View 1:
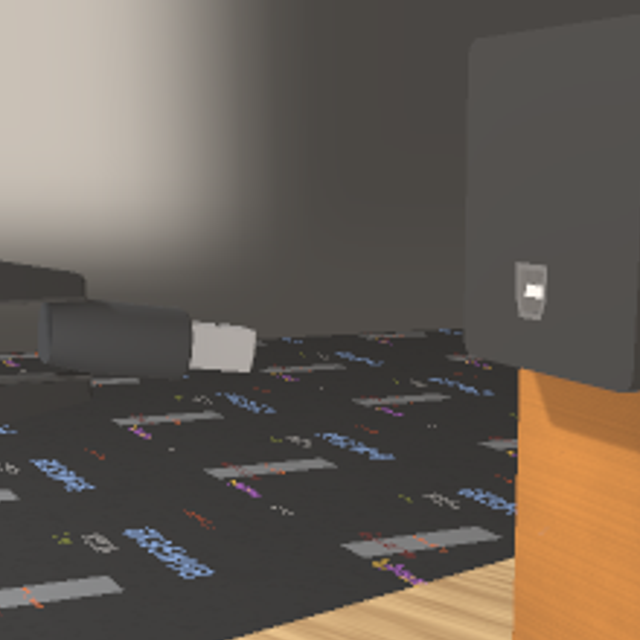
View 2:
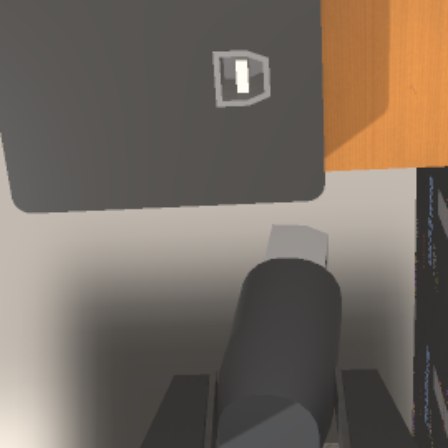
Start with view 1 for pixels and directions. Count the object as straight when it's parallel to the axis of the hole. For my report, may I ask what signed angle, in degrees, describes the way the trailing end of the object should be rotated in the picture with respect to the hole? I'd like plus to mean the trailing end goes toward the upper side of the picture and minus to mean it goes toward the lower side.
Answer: -7°
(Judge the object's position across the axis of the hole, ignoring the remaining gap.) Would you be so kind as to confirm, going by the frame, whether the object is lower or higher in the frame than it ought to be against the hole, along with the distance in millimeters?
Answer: Lower, 8.1 mm
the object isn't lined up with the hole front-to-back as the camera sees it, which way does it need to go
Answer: forward, toward the camera
